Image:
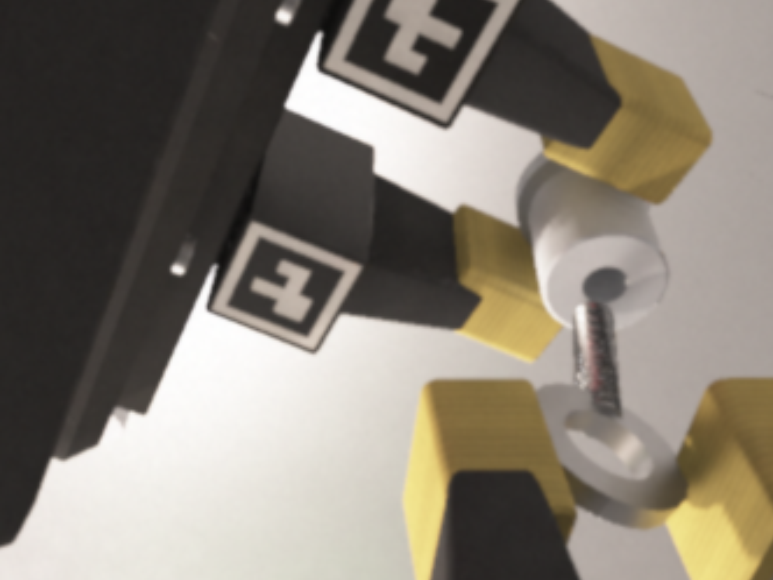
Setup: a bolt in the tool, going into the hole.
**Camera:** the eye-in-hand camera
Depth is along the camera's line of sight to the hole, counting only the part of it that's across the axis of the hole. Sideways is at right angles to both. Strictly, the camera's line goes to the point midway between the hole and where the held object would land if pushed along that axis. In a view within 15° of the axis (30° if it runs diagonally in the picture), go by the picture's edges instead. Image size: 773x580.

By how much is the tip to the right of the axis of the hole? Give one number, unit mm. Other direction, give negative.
-2.3

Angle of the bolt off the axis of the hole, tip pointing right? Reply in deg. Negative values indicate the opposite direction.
5

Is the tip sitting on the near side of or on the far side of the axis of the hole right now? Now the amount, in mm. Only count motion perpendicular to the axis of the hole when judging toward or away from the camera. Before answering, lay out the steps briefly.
Tip at (593, 317), hole at (605, 285)
Gap along the axis ≈ 0.6 mm
Pushed straight in, it lands at (592, 314)
Its miss has a component of 24.8 px to the far side
Scale that way ≈ 6.34 px/mm
Offset = 24.8 / 6.34 = 3.9 mm
=> 3.9 mm to the far side

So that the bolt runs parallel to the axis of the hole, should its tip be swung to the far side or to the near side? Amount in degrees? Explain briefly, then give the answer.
If it were straight, the bolt would be seen about 38° from end-on
It's seen about 28° from end-on
Its back end leans 38 - 28 = 10° to the near side, so its tip points to the far side
=> 10° to the near side

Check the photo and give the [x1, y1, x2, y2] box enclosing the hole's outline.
[582, 266, 628, 303]

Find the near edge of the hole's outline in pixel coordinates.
(600, 267)

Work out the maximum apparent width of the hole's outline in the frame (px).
47

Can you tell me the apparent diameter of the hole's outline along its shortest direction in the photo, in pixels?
35

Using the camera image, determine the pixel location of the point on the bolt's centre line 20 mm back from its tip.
(597, 401)

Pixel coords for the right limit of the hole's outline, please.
(627, 279)

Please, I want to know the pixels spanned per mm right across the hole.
8.6

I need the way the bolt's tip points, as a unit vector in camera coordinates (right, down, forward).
[0.26, -0.52, 0.81]

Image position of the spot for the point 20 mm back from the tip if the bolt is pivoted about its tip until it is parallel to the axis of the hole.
(619, 424)
